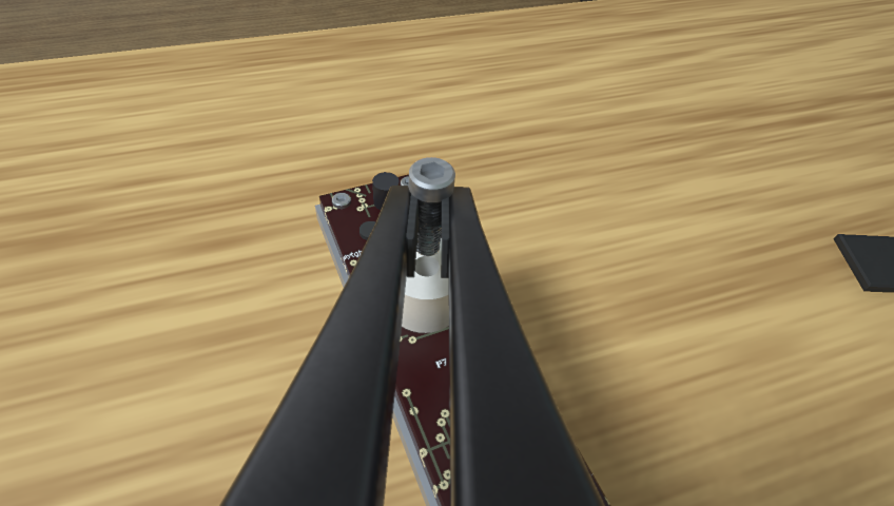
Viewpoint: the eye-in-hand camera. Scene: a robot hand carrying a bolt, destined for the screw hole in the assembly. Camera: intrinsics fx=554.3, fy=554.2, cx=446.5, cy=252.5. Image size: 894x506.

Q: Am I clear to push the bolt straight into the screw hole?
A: Yes. It's lined up and straight, so push it straight in.
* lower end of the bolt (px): (427, 247)
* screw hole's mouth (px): (426, 266)
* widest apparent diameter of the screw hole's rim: 26 px
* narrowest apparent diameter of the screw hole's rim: 21 px
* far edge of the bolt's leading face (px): (427, 237)
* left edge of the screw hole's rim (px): (413, 265)
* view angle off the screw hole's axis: 38 deg
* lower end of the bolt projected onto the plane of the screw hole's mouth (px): (426, 266)
